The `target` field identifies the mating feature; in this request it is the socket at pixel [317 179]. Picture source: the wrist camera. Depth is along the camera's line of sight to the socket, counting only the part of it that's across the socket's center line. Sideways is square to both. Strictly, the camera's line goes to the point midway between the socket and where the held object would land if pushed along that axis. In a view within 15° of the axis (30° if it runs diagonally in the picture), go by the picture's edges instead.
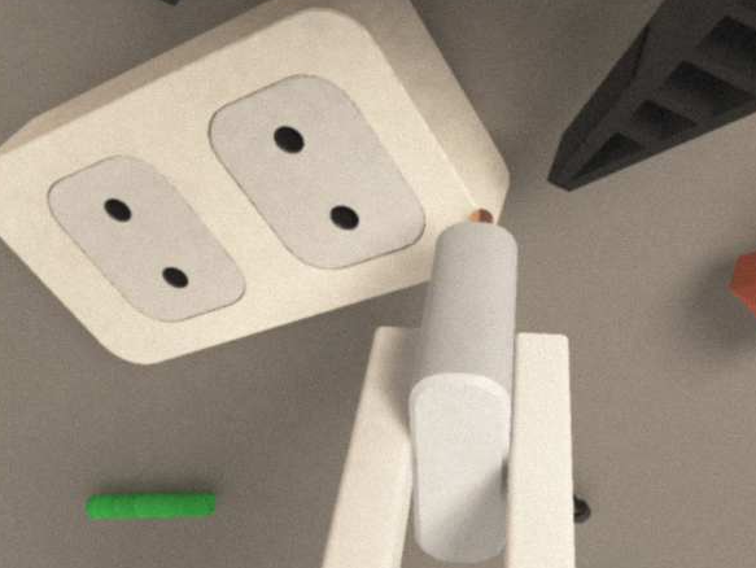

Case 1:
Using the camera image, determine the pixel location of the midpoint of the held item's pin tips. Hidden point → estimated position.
(481, 258)
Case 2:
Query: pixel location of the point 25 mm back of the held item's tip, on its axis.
(472, 346)
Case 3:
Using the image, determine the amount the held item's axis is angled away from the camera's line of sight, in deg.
37
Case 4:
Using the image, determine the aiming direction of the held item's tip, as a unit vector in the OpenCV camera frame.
[0.05, -0.56, 0.83]
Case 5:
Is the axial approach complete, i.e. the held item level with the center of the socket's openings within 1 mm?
yes
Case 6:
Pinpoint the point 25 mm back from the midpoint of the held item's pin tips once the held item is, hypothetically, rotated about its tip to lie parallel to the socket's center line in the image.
(452, 349)
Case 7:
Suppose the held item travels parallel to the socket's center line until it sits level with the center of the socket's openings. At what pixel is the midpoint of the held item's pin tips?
(482, 255)
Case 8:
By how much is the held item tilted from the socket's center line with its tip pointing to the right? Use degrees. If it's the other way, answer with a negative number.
-6
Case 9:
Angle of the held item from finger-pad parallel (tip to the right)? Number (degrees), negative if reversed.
0
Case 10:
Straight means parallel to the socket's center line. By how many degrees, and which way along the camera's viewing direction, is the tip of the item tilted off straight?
6° away from the camera
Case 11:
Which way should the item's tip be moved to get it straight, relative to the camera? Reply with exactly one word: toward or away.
toward
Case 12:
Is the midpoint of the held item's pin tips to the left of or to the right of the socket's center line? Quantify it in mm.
34.4 mm right
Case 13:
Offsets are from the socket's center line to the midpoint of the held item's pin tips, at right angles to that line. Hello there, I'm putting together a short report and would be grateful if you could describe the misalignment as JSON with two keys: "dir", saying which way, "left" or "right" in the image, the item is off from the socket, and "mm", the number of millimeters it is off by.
{"dir": "right", "mm": 34.4}
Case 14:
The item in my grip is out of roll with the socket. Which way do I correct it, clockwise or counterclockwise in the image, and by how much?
Counterclockwise, by 29°.
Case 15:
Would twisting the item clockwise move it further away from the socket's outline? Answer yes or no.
Yes
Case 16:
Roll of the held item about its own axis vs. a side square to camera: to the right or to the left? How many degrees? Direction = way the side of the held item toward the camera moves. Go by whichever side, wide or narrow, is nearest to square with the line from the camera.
4° left
